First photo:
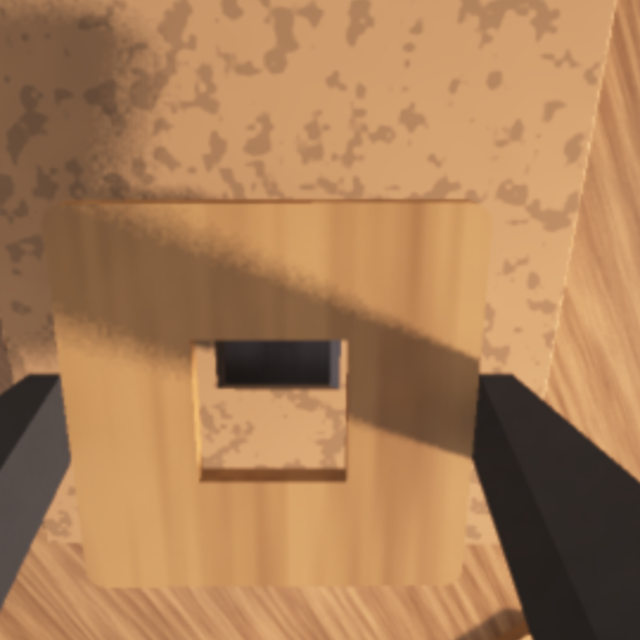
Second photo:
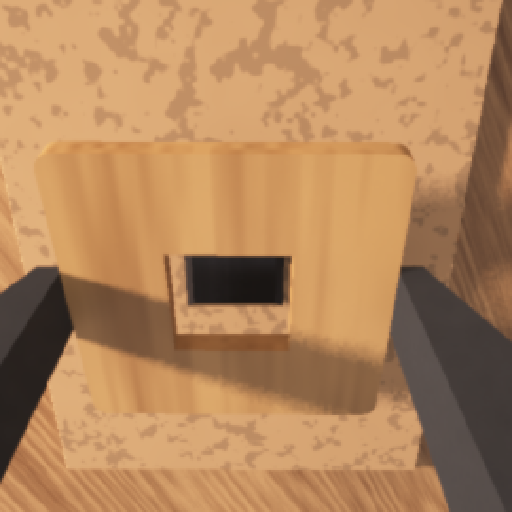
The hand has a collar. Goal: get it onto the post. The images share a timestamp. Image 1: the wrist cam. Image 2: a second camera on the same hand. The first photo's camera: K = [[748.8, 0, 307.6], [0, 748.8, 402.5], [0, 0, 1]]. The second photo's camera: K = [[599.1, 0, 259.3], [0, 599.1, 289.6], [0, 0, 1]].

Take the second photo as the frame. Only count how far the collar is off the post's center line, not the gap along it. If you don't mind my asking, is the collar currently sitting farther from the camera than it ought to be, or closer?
closer
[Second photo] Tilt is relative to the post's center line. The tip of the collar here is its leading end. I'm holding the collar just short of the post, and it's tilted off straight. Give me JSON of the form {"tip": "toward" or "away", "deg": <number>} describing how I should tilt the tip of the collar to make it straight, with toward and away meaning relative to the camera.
{"tip": "away", "deg": 8}
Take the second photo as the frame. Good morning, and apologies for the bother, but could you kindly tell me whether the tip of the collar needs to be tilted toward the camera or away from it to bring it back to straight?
Away
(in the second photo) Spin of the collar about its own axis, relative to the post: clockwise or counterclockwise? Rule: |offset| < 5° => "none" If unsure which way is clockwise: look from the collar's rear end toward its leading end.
none
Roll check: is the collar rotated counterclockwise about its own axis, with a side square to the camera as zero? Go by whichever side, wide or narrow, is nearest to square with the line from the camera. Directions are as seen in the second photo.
yes
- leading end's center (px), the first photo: (272, 401)
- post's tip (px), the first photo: (277, 337)
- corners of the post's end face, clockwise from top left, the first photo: (220, 286), (332, 286), (330, 385), (225, 385)
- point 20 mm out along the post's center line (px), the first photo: (271, 401)
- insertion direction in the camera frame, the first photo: [0.00, -0.49, 0.87]
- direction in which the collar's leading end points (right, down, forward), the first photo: [-0.01, -0.37, 0.93]
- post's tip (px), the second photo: (234, 267)
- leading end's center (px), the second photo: (231, 289)
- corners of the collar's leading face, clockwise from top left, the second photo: (39, 140), (413, 141), (371, 398), (100, 396)
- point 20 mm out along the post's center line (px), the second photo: (229, 323)
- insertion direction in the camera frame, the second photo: [0.00, -0.50, 0.87]
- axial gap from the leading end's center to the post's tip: 14.4 mm
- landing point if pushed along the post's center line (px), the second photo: (234, 252)
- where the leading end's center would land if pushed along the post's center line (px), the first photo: (276, 356)
